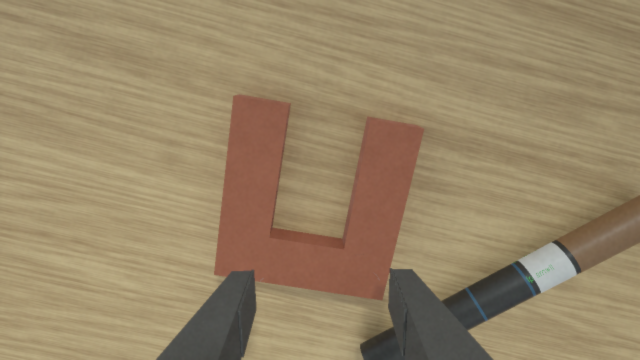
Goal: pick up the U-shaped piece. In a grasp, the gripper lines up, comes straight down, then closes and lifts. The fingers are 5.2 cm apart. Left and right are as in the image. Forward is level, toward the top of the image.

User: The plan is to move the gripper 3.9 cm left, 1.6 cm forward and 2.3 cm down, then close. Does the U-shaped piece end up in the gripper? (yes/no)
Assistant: no
